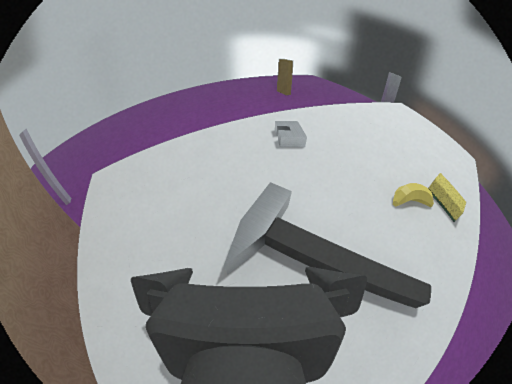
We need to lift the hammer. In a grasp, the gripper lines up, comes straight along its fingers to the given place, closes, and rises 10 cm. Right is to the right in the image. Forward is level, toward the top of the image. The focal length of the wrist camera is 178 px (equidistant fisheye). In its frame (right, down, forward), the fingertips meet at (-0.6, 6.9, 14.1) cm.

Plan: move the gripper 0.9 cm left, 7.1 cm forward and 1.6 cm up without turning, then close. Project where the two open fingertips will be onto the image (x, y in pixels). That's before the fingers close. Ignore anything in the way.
(192, 197) and (289, 196)

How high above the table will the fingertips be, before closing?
5.6 cm

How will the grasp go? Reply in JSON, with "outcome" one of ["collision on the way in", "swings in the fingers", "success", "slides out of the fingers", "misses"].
{"outcome": "misses"}

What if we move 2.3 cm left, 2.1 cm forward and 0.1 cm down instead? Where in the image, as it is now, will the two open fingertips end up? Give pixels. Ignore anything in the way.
(174, 248) and (277, 250)

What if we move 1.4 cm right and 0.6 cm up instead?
(205, 269) and (321, 266)

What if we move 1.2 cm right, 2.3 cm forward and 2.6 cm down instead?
(214, 258) and (307, 256)

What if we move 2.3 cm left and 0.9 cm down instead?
(173, 270) and (278, 274)

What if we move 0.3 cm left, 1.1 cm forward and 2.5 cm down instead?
(198, 267) and (295, 267)

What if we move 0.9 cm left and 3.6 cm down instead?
(195, 279) and (288, 280)

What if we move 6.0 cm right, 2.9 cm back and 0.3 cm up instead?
(260, 307) and (370, 289)
